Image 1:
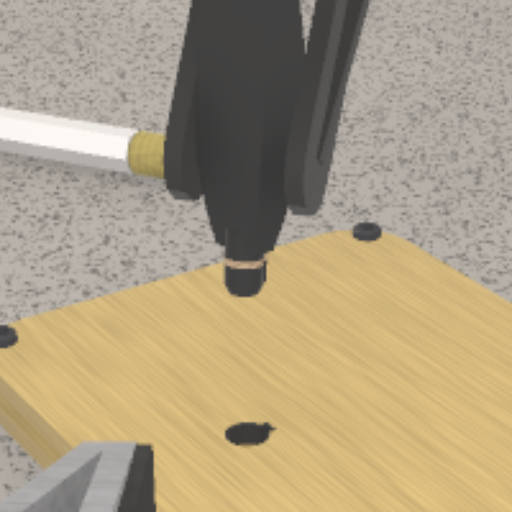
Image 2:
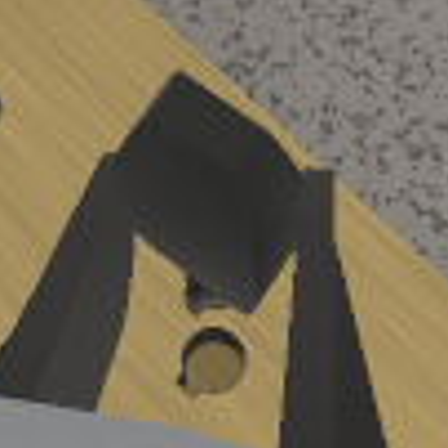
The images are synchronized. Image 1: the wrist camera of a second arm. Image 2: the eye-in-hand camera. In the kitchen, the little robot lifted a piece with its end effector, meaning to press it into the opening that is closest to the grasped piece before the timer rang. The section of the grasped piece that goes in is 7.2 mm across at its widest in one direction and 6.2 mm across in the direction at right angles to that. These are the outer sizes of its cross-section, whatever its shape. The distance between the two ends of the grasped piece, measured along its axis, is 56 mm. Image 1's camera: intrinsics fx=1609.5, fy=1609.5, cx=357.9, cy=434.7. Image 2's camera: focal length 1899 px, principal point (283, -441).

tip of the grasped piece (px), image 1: (243, 292)
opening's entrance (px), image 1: (247, 434)
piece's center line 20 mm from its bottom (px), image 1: (246, 166)
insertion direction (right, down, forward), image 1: [-0.02, 0.84, 0.53]
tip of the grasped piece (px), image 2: (215, 281)
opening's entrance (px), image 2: (213, 359)
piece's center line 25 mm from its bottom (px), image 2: (212, 221)
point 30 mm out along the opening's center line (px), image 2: (209, 247)
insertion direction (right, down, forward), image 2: [-0.01, 0.68, 0.73]
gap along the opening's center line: 25 mm
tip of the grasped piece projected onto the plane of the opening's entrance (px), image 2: (218, 374)
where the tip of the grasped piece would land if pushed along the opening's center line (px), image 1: (246, 428)
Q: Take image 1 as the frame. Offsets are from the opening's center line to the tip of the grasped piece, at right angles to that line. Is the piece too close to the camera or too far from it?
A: Too far
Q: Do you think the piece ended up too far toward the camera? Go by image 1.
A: No
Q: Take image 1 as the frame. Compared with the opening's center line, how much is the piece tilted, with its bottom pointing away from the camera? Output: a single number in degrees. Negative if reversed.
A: -10
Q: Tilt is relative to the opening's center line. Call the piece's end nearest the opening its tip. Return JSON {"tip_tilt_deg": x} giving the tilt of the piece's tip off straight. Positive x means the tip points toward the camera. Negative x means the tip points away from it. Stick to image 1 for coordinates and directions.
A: {"tip_tilt_deg": 10}
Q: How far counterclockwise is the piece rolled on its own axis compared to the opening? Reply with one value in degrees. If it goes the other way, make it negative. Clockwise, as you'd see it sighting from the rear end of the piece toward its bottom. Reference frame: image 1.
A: 10
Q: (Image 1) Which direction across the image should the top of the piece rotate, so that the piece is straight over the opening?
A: Left
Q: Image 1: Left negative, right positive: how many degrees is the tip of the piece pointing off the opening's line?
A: -2°
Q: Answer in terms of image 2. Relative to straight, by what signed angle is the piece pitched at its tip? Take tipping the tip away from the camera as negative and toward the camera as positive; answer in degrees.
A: -10°
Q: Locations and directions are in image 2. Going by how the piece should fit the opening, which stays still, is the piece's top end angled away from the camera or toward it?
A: The top end is angled 10 degrees toward the camera.
